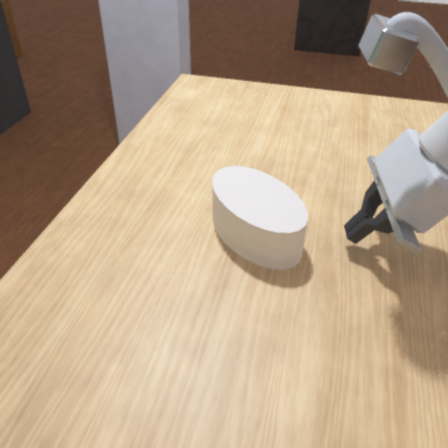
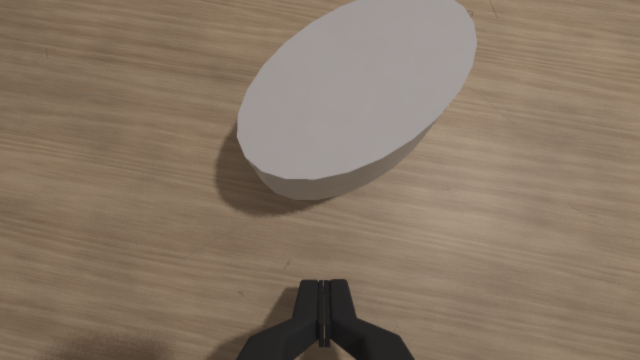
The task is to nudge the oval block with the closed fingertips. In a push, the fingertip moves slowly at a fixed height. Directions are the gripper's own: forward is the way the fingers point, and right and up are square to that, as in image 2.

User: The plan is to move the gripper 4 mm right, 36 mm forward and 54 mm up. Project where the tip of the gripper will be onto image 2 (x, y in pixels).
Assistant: (331, 143)

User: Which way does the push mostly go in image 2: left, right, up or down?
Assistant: up

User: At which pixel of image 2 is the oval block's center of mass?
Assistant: (355, 101)

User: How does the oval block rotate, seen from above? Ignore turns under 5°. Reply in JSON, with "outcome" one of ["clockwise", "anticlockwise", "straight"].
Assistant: {"outcome": "clockwise"}
